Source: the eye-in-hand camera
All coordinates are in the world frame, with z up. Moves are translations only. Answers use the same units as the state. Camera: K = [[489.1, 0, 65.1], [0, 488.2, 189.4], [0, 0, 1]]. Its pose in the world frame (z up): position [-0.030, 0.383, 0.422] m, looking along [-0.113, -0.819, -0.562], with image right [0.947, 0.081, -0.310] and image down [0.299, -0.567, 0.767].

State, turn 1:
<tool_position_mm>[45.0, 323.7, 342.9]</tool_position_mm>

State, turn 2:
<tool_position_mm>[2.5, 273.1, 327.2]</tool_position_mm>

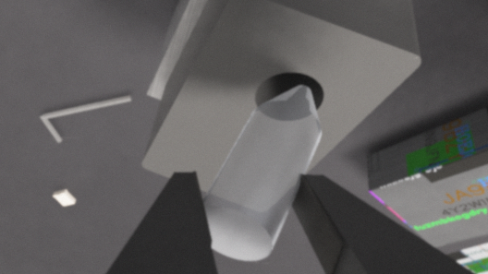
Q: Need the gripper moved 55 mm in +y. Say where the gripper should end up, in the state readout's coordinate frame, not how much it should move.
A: [2.5, 328.1, 327.2]
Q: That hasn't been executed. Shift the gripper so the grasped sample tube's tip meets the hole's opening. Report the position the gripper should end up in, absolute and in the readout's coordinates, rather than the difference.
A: [2.3, 262.4, 318.5]
